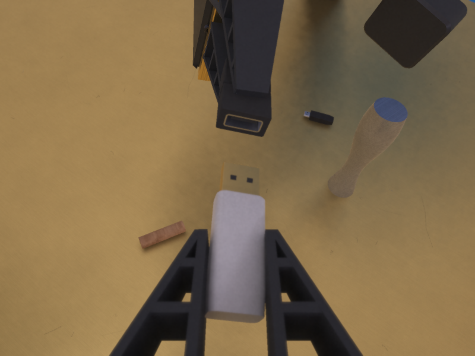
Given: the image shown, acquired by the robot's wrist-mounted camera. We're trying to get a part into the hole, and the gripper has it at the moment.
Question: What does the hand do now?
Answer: It's lined up and straight, so guide it straight in.
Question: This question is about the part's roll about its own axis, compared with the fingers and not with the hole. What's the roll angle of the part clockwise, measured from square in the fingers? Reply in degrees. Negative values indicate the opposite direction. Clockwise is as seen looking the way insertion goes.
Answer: 14
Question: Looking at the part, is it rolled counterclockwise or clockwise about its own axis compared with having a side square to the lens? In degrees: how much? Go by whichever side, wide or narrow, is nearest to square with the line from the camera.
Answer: 13 deg clockwise
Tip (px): (240, 168)
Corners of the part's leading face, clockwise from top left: (223, 161), (260, 167), (256, 175), (221, 169)
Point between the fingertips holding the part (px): (236, 241)
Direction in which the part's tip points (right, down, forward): [0.04, -0.81, 0.58]
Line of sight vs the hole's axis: 46 deg
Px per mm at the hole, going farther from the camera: 2.0
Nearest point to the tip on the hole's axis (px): (241, 168)
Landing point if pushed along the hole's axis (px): (242, 123)
